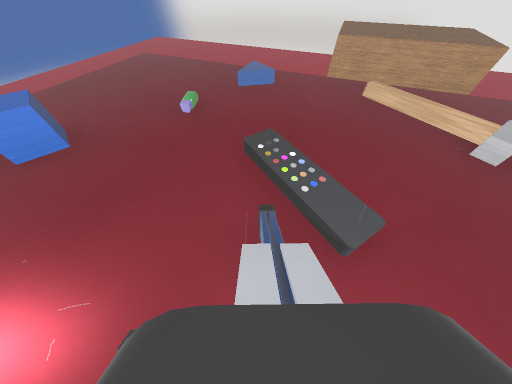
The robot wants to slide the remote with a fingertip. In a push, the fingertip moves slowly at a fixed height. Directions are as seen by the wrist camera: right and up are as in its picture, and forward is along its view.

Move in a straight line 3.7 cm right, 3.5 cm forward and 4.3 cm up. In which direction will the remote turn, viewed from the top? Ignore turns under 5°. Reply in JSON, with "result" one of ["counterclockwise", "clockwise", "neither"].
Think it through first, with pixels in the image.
The push goes from (265, 218) to (298, 174).
In the image, it goes mostly up.
The center of mass is at (298, 177).
The push's line passes through the center of mass.
Pushing up, through the center of mass, slides it with almost no turn.
Answer: {"result": "neither"}
